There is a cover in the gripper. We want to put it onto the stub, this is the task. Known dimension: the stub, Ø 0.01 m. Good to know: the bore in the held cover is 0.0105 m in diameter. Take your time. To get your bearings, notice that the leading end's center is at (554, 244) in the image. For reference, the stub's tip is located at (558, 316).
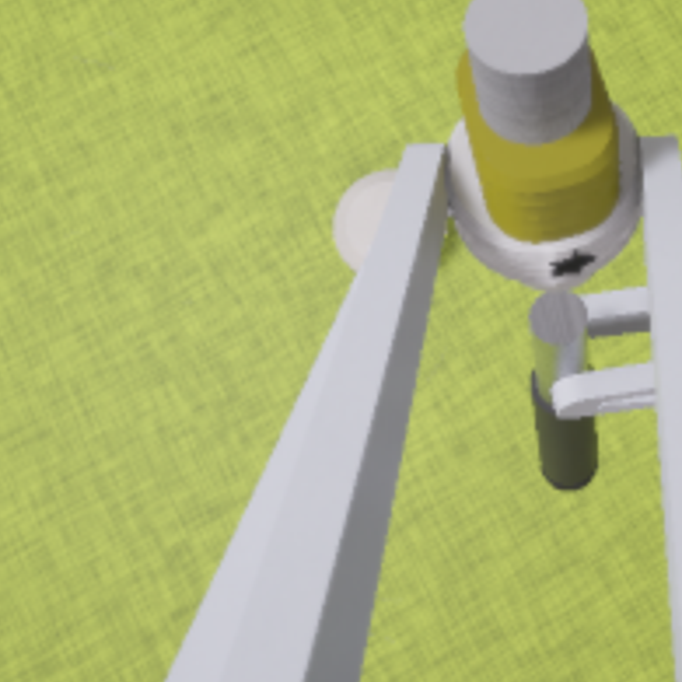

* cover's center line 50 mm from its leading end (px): (529, 49)
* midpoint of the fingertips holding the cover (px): (544, 159)
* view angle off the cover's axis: 26°
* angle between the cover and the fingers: 57°
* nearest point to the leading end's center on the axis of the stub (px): (551, 230)
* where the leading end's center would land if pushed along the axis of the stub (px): (560, 329)

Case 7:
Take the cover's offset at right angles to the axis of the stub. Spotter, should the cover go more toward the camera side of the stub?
No
